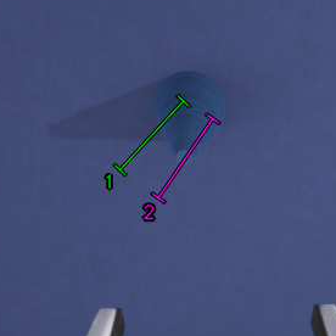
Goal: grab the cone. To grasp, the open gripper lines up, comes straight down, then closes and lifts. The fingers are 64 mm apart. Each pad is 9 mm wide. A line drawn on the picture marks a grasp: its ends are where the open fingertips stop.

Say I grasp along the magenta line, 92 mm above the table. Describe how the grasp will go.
It's held firmly, and lifts cleanly.
